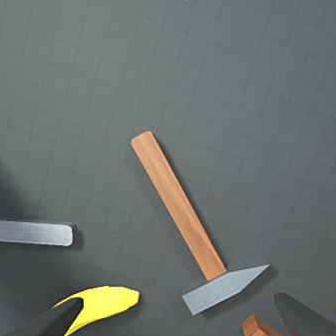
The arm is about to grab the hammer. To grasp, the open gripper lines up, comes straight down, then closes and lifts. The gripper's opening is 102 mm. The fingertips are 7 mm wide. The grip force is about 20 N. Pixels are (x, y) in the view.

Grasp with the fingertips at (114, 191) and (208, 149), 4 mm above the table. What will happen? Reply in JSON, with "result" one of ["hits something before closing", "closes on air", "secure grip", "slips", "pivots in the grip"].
{"result": "pivots in the grip"}
